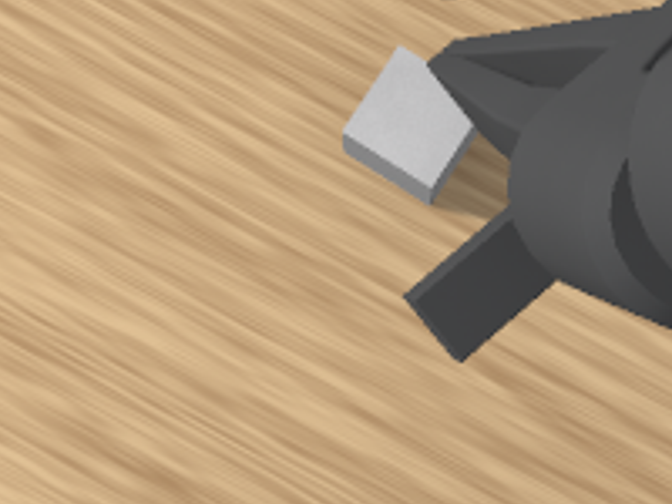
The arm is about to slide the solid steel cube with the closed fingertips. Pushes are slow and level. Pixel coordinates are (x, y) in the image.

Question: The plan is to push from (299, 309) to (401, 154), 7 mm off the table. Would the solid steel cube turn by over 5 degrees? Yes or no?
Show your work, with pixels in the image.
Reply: In the image, it goes mostly up.
The center of mass is at (414, 126). Projected to the push's height, it's at (414, 131).
The push's line passes through the center of mass.
Pushing up, through the center of mass, slides it with almost no turn.
Answer: No
